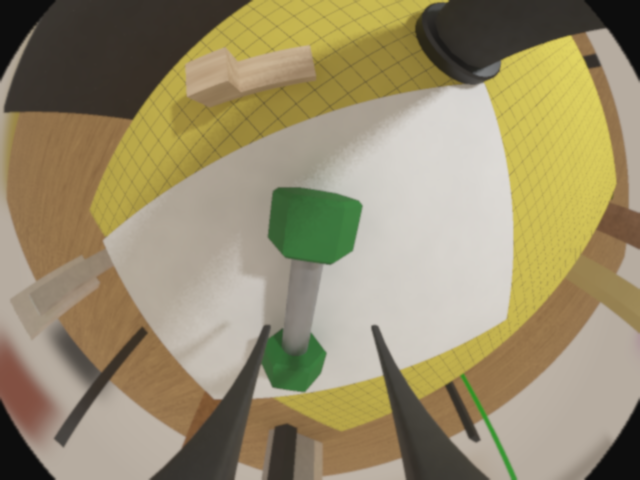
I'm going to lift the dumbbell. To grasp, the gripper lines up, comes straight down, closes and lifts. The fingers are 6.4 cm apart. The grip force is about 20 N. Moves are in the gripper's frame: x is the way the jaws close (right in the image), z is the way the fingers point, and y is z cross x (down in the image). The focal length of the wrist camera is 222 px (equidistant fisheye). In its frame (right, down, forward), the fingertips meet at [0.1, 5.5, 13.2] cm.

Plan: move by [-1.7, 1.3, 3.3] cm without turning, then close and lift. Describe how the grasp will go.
It slips out of the fingers as they lift.
